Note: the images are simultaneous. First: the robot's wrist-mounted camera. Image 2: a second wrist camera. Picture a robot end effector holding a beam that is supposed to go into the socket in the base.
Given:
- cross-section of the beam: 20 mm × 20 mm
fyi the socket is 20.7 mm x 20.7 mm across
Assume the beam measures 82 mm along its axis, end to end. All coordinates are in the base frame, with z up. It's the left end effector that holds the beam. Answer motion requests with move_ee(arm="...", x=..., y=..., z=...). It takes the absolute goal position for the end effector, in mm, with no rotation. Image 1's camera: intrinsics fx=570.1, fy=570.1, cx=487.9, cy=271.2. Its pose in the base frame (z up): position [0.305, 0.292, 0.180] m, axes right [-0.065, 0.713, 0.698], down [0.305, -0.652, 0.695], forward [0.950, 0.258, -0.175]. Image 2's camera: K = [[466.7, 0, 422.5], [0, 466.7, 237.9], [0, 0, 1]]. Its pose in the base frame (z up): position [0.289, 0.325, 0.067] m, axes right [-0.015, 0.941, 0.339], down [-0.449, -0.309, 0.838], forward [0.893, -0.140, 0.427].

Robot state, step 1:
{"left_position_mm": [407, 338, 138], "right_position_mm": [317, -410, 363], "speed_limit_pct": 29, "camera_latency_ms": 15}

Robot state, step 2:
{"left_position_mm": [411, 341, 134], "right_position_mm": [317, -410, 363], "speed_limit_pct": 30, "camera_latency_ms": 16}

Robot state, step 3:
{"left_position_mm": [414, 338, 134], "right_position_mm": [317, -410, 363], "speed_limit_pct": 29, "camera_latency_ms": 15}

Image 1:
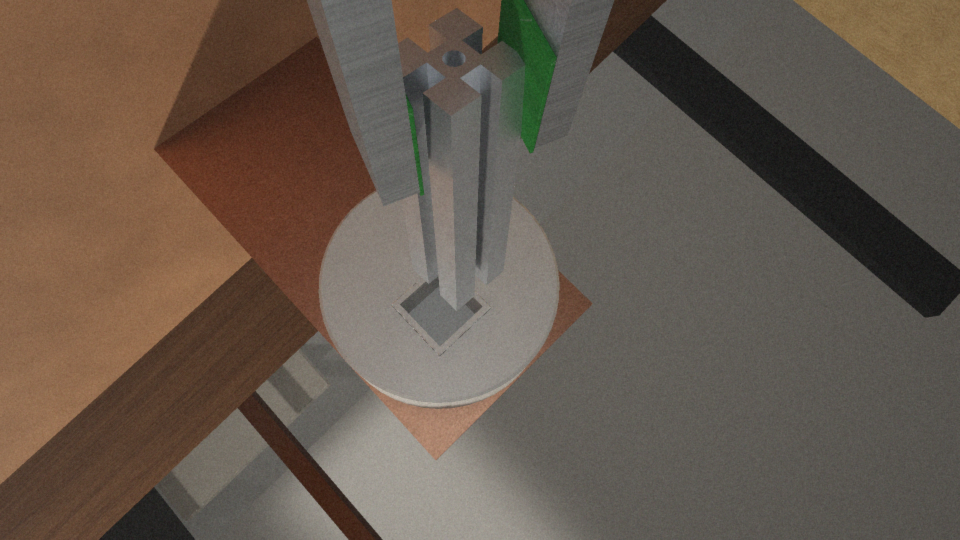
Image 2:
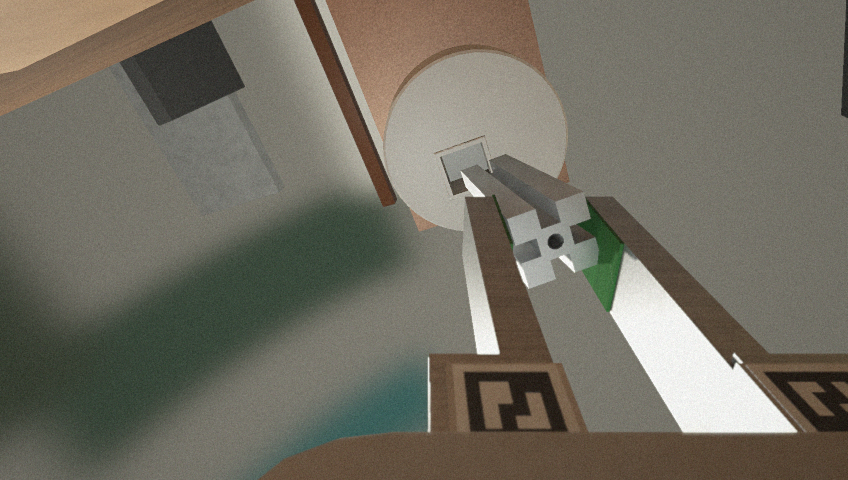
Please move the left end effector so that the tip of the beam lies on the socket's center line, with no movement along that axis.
move_ee(arm="left", x=414, y=331, z=134)
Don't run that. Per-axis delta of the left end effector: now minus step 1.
[7, 0, -4]
